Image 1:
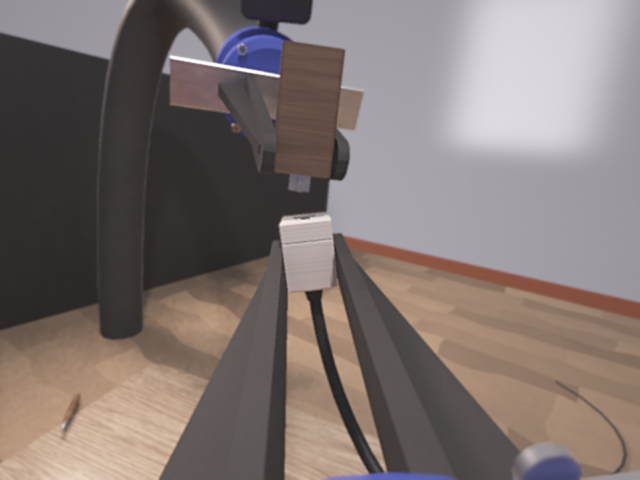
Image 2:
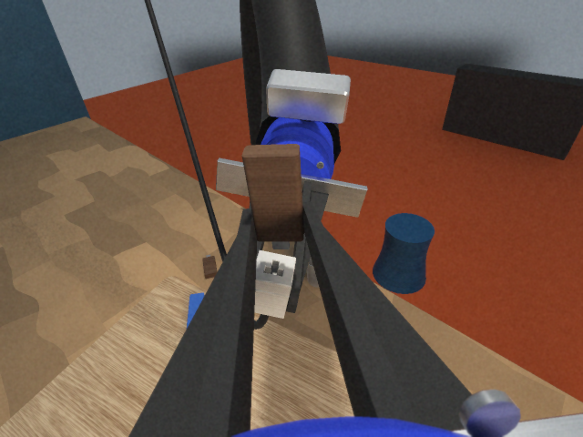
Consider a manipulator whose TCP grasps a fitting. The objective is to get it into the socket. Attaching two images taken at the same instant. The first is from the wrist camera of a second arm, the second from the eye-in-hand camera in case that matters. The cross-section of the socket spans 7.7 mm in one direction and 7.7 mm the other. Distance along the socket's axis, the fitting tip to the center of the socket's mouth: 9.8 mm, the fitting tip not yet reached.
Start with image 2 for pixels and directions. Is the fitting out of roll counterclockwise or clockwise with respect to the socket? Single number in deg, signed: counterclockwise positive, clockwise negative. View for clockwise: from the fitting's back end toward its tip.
+3
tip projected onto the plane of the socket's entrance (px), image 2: (278,259)

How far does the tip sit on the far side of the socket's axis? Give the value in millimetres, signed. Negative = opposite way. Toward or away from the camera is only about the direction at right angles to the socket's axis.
+4.7

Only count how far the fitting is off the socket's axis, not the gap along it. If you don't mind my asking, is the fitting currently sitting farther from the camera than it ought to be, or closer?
farther
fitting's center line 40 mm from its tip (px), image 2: (272,159)
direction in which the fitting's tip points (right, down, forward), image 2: [0.07, 0.77, 0.63]
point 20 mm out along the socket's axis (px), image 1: (298,159)
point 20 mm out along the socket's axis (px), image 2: (281,233)
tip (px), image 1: (298,191)

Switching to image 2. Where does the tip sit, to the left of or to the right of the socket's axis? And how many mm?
right, 1.1 mm

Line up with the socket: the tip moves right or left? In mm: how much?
left, 1.1 mm
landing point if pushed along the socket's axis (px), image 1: (302,220)
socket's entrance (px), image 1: (305,217)
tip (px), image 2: (281,243)
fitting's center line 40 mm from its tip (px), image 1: (312,61)
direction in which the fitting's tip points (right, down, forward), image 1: [-0.11, 0.97, 0.20]
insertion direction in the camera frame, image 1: [0.11, 0.97, 0.22]
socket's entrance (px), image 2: (274,267)

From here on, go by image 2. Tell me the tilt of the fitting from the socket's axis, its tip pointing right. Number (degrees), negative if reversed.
+13

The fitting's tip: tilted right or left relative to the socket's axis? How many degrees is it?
right, 13°

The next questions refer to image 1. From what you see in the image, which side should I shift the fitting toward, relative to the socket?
The right
